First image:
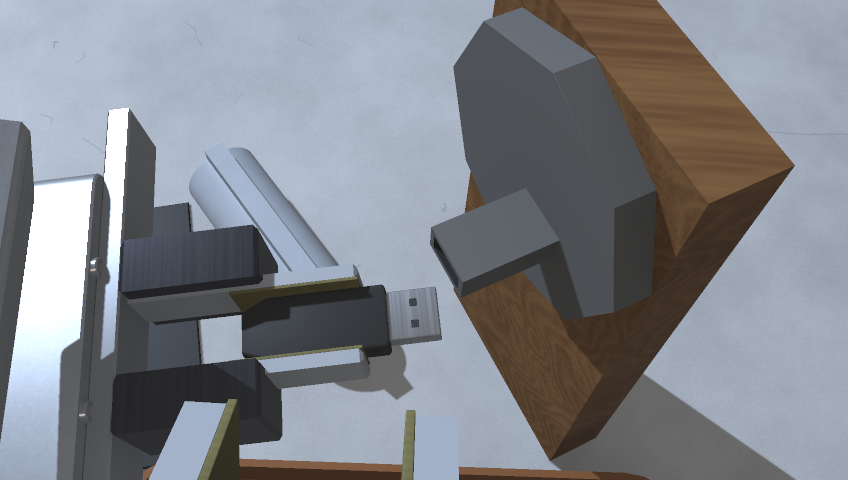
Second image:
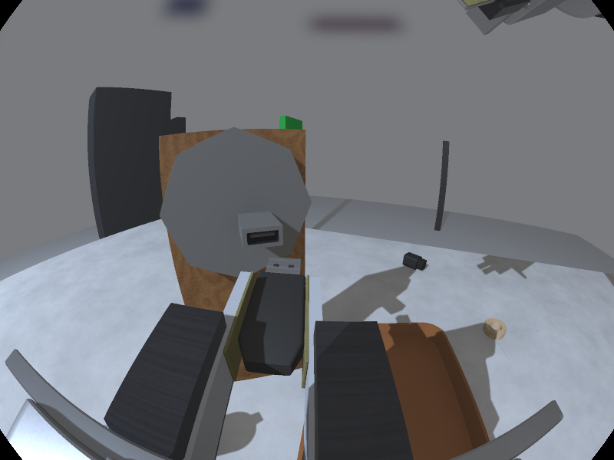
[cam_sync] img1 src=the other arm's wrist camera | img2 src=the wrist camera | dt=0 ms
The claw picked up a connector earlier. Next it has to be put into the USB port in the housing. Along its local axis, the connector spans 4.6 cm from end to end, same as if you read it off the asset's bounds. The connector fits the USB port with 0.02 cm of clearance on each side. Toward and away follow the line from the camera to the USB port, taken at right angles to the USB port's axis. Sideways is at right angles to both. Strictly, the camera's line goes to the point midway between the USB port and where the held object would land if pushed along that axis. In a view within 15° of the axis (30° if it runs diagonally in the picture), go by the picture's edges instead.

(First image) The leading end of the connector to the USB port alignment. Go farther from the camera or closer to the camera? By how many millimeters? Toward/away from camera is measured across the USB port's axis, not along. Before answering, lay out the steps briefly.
The first image: tip at (438,313), USB port at (445,262)
The second image: tip at (285,262), USB port at (263,237)
Let g be the gap along the axis, d the offset away from the first image's camera, and s the offset downward in the first image
s ≈ 10.1 mm
In the first image it looks 6.1 mm out along the axis: 0.97 g + 0.25 d - 0.01 s = 6.1
In the second image it looks 2.9 mm across the axis (right is positive): -0.71 d + 0.7 s = 2.9
Solving: g = 4.9 mm, d = 5.9 mm
=> closer, 5.9 mm

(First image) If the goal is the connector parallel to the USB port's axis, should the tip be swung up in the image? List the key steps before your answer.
Tip at (438,313)
30 mm back along its center line: (312,328)
If it were straight, that would be at (320,365)
The difference has a component of 37.2 px up in the image
At about 4.35 px/mm, that's 37.2 / 4.35 = 8.6 mm
Its back end leans asin(8.6 / 30) = 17° that way, so its tip points down in the image
=> yes

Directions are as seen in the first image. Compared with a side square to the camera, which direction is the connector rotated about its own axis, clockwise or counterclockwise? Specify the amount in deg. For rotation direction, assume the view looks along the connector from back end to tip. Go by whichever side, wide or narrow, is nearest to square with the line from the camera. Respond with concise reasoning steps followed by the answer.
Across its tip, its midline runs from (436,289) to (441,337)
Square to the camera, that would run from (435,287) to (442,338)
So it's rolled about 20° counterclockwise
=> counterclockwise, 20°

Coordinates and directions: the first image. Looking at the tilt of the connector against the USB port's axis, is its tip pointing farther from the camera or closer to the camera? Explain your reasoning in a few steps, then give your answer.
If it were straight, the connector would be seen about 77° from end-on
It's seen about 91° from end-on
Its back end leans 91 - 77 = 14° farther from the camera, so its tip points closer to the camera
=> closer

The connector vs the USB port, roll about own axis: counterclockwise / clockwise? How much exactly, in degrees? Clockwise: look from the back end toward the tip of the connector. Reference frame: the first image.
clockwise, 2°
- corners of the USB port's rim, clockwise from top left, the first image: (434,236), (458,279), (457,288), (433,246)
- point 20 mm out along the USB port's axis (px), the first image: (366,296)
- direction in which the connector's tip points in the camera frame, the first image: [0.99, -0.12, -0.02]
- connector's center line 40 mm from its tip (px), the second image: (270,348)
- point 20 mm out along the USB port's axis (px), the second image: (274,258)
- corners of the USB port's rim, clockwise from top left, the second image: (246,233), (278,229), (279,241), (247,245)
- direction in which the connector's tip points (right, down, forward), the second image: [0.01, -0.41, 0.91]
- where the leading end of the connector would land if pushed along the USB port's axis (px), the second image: (281,257)
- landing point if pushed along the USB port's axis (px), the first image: (457,305)
